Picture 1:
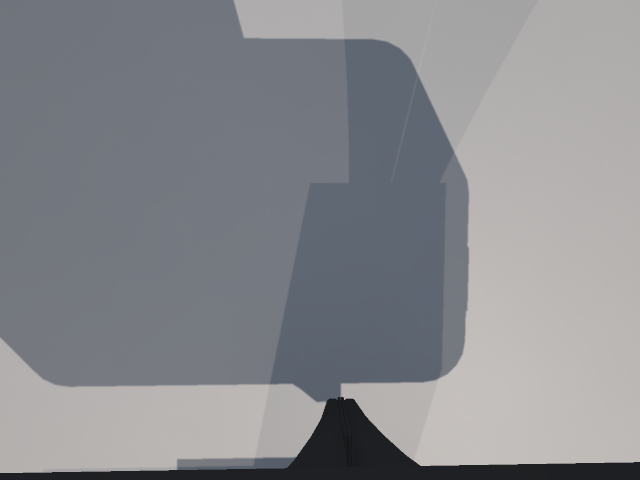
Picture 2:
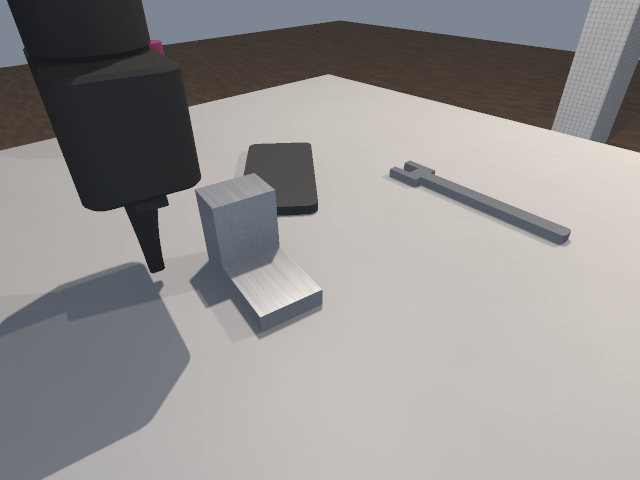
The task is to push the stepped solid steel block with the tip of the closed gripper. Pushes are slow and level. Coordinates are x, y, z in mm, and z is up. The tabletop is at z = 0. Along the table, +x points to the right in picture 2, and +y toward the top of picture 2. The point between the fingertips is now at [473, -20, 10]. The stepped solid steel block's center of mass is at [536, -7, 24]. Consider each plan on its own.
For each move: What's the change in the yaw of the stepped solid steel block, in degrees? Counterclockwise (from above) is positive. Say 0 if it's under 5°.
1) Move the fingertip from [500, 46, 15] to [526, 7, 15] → 0
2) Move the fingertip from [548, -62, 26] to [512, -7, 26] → -39
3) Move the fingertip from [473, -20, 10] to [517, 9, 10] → -17
